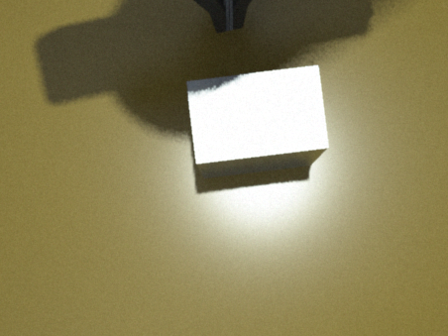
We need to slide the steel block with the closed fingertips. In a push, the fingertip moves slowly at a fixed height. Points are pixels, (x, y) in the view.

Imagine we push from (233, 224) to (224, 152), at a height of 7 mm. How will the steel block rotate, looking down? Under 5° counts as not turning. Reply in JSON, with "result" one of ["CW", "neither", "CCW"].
{"result": "CW"}
